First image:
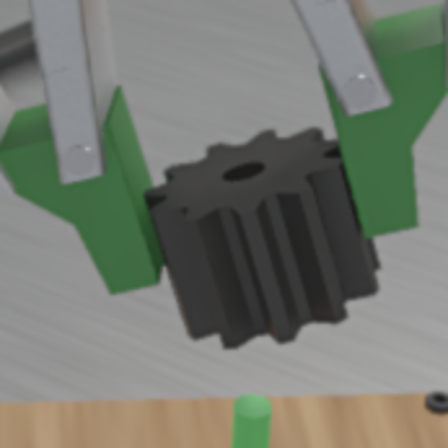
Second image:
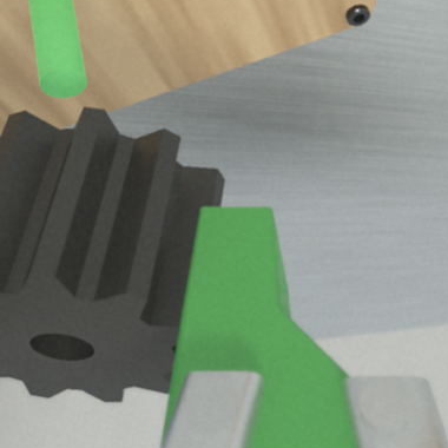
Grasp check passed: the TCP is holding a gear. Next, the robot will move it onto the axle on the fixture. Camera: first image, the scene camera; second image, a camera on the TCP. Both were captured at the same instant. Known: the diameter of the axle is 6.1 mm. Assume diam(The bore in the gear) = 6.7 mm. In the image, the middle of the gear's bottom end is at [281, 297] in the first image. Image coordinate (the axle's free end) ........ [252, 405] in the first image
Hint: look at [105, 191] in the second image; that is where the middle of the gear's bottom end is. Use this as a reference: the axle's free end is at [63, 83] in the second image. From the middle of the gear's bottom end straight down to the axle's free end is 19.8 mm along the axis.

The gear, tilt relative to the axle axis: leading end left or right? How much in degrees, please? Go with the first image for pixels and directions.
right, 18°

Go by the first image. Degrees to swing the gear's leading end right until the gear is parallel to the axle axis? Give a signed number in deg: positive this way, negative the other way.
-18

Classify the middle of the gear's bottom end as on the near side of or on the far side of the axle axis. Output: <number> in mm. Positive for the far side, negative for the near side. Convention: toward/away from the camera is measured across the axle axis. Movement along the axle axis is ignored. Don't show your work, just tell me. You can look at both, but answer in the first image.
1.5

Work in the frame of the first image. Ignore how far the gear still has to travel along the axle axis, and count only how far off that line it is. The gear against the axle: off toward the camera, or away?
away

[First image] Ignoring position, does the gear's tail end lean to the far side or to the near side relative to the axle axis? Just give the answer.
far side

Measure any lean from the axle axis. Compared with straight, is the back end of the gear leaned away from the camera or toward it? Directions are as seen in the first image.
Away from the camera
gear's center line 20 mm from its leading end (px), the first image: [246, 179]
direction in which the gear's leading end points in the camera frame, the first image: [0.31, 0.89, 0.33]
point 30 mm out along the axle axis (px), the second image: [93, 274]
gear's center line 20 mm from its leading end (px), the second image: [65, 337]
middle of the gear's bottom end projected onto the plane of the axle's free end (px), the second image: [84, 71]
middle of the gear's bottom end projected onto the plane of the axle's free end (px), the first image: [273, 401]

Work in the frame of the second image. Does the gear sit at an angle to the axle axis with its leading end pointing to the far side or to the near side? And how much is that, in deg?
far side, 4°

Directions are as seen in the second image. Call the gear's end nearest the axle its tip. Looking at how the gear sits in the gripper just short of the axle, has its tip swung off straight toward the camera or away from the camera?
Its tip has swung 4° away from the camera.
